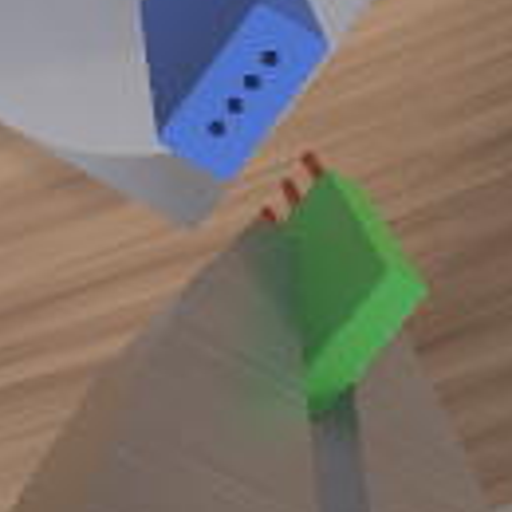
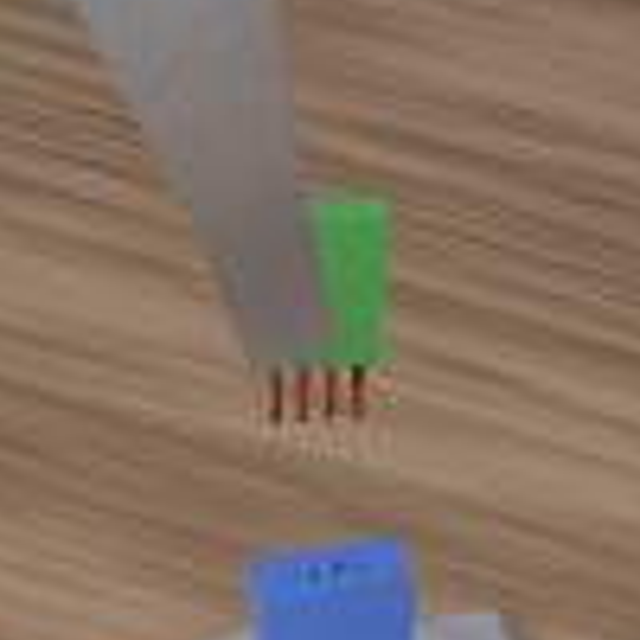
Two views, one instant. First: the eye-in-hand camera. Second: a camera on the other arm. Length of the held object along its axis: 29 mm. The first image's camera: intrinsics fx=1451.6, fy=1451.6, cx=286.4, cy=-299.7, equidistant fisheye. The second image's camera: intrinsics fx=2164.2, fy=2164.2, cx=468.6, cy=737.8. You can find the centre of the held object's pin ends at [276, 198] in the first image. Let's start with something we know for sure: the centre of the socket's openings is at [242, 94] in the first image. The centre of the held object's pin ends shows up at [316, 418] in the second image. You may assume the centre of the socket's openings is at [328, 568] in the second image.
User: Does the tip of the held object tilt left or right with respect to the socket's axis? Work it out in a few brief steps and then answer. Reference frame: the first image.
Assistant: Tip at [276, 198]
20 mm back along its center line: [325, 294]
If it were straight, that would be at [308, 303]
The difference has a component of 18.8 px right
At about 11.52 px/mm, that's 18.8 / 11.52 = 1.6 mm
Its back end leans asin(1.6 / 20) = 5° that way, so its tip points left
=> left
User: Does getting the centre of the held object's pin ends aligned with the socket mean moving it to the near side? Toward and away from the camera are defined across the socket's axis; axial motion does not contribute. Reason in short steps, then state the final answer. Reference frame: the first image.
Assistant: The first image: tip at [276, 198], socket at [242, 94]
The second image: tip at [316, 418], socket at [328, 568]
Let g be the gap along the axis, d the offset away from the first image's camera, and s the offset to the right in the first image
s ≈ 0.4 mm
In the first image it looks 11.1 mm out along the axis: 0.42 g + 0.91 d = 11.1
In the second image it looks 19.2 mm out along the axis: 0.82 g - 0.49 d - 0.29 s = 19.2
Solving: g = 24.2 mm, d = 1.0 mm
=> yes
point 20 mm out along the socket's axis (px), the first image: [265, 172]
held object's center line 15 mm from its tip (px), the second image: [318, 315]
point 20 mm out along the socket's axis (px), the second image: [319, 442]
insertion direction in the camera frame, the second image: [0.02, 0.77, 0.64]
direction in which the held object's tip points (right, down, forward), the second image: [-0.07, 0.76, 0.65]
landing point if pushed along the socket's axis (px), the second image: [327, 573]
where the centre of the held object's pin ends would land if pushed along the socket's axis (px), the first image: [248, 100]
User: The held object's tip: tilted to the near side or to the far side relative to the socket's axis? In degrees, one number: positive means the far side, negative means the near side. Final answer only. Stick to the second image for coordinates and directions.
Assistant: 1
